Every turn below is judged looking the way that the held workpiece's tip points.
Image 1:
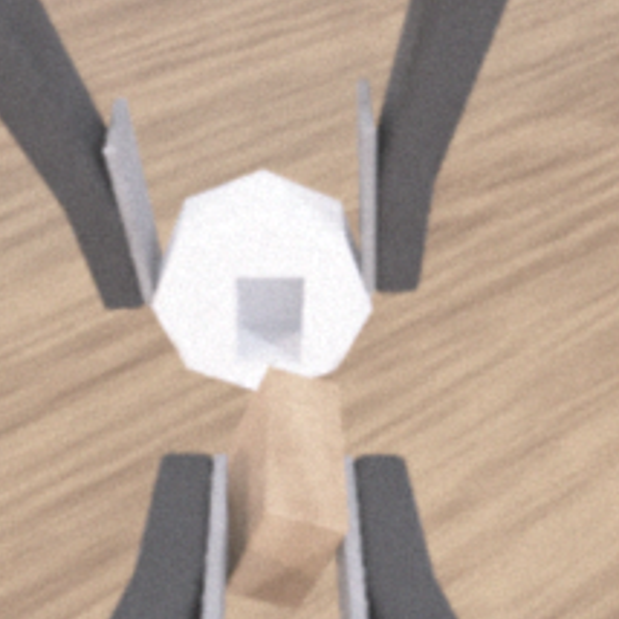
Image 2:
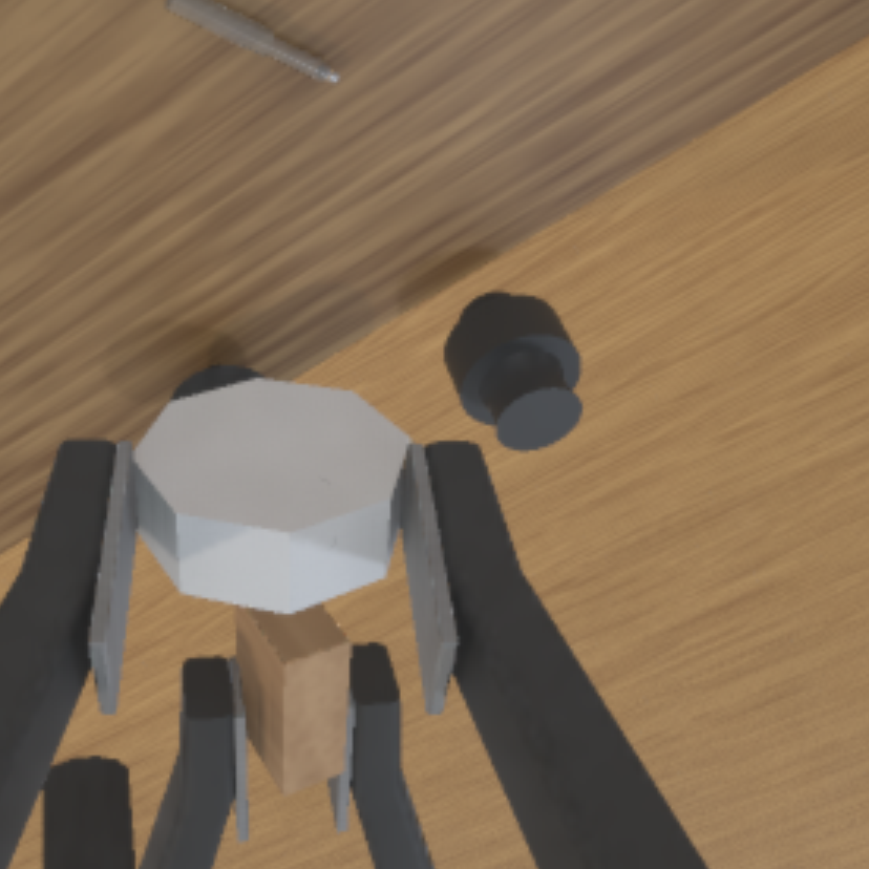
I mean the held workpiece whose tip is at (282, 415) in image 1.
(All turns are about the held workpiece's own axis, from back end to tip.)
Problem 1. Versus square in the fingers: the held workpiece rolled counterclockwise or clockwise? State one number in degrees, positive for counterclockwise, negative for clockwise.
-20
